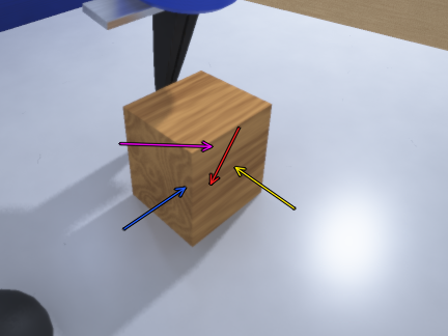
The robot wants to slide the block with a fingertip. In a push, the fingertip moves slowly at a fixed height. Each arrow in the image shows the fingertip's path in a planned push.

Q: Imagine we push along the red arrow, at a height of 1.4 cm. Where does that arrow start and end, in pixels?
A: From [238, 127] to [210, 183]

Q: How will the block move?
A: It slides, and turns clockwise by about 30° (seen from above).
